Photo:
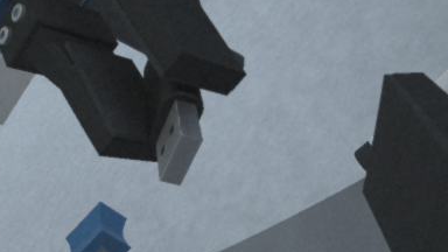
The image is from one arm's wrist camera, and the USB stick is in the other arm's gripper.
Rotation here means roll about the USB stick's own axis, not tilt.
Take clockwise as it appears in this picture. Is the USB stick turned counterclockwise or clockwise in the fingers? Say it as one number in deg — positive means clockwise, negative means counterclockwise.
-15.8
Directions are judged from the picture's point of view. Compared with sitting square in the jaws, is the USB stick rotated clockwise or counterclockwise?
counterclockwise
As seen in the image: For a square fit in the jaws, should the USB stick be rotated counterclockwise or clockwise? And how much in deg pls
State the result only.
clockwise, 15.8°
